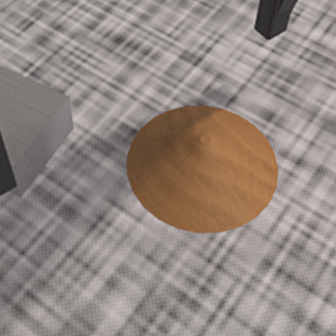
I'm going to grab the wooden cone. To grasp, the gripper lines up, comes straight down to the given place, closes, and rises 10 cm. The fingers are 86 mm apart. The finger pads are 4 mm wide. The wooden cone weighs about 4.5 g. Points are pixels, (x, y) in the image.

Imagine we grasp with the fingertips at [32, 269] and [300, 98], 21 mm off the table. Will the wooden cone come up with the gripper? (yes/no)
no
